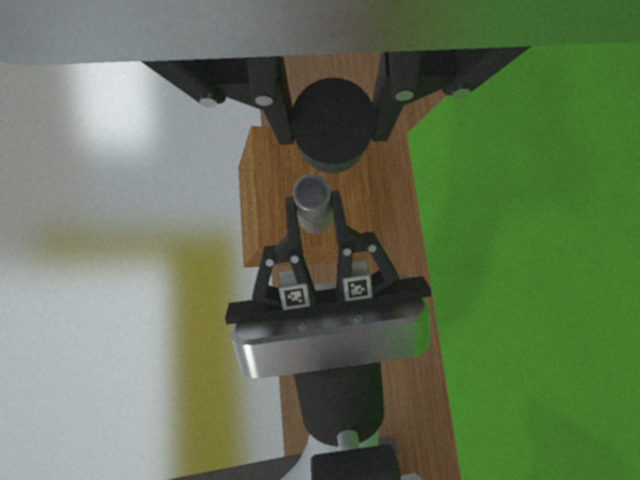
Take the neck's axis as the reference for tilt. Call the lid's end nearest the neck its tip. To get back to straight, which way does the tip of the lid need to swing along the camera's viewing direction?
Toward the camera
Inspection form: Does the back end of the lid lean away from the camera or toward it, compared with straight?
The back end leans 12° toward the camera.
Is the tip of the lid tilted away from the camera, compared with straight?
Yes
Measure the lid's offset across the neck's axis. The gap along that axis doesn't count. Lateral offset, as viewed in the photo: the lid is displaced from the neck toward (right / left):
Right
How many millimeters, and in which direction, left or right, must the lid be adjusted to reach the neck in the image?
11 mm, left
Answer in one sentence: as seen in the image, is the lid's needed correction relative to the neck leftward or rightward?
Its needed correction is leftward.
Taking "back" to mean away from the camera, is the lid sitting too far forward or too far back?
too far back
